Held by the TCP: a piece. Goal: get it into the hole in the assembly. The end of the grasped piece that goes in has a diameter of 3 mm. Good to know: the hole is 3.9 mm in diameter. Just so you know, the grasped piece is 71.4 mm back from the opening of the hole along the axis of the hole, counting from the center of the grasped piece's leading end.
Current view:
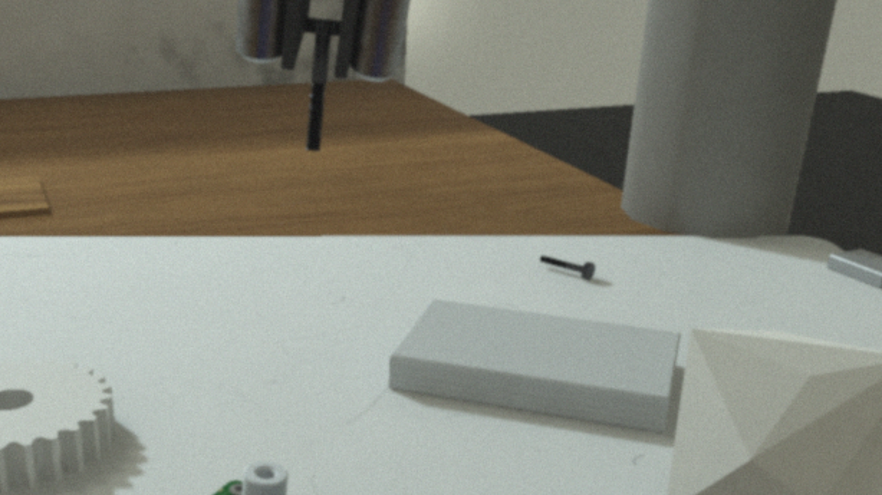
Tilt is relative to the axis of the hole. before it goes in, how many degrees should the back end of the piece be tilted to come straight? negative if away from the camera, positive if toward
+9°
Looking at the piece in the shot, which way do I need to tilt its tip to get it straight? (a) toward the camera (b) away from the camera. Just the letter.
b
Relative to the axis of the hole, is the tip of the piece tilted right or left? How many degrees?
1 degree left
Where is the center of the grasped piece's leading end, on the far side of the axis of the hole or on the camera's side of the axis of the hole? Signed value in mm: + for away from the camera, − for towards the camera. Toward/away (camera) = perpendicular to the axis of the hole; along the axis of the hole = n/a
1.1
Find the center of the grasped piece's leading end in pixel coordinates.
(312,150)
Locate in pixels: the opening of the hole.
(266,472)
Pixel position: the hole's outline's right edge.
(275,472)
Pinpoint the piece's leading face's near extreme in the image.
(312,151)
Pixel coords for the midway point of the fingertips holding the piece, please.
(320,46)
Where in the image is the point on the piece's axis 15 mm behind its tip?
(320,66)
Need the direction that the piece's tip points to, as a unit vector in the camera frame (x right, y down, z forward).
[-0.10, 0.93, 0.35]
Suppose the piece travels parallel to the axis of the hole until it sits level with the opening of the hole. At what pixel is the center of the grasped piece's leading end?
(287,470)
